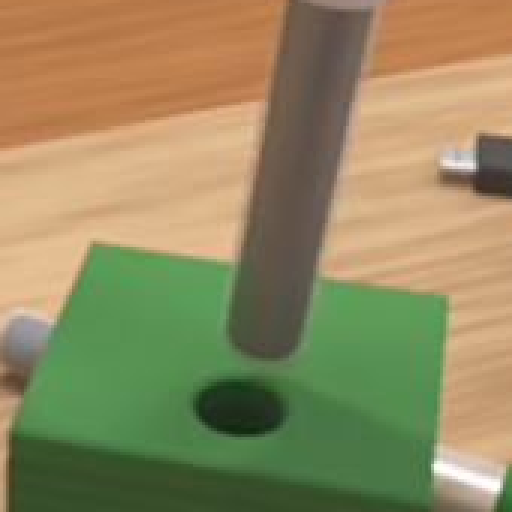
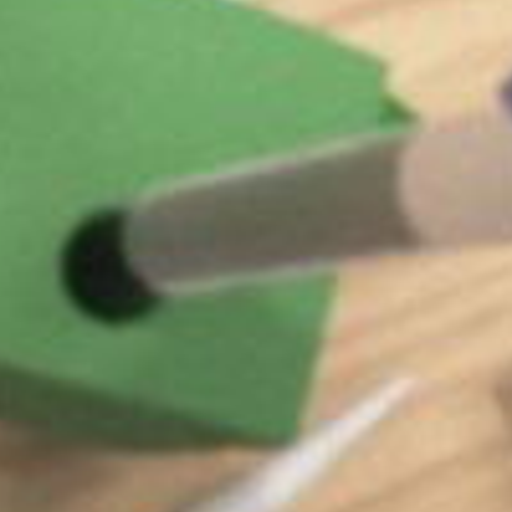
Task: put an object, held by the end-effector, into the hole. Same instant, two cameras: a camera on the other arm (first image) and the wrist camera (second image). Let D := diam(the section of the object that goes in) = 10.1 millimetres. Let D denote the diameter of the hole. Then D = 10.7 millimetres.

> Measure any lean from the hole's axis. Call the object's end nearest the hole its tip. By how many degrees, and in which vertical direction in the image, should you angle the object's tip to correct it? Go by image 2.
2° down
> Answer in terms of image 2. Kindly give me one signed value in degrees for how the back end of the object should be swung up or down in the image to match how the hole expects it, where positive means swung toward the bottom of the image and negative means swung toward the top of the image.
-2°
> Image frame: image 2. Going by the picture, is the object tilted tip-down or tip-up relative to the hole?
tip-up
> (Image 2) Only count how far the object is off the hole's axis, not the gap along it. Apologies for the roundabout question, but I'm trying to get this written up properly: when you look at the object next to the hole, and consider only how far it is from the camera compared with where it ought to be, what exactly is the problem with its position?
It's too far from the camera
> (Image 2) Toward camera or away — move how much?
2.6 mm toward the camera.
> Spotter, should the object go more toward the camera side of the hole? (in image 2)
Yes
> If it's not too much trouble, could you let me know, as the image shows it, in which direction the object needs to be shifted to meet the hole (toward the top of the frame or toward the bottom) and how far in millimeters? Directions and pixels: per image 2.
Toward the bottom of the frame, 1.4 mm
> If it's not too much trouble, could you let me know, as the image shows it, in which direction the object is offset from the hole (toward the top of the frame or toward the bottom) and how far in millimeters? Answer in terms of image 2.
Toward the top of the frame, 1.4 mm
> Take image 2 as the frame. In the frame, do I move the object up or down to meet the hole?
down
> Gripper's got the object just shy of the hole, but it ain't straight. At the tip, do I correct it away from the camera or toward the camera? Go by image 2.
Away
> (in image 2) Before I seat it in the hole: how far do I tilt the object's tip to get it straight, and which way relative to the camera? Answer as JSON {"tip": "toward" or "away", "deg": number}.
{"tip": "away", "deg": 4}
